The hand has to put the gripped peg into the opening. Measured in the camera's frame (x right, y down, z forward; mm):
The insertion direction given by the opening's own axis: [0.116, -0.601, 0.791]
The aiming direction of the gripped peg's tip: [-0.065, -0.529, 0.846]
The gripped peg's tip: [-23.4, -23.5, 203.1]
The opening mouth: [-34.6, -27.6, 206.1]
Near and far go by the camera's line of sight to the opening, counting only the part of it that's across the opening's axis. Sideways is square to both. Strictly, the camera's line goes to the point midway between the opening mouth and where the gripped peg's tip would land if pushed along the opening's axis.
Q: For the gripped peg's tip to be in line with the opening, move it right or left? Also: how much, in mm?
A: Left, 11.1 mm
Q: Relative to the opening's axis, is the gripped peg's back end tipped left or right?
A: Right
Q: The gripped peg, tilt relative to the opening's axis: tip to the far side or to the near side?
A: Far side
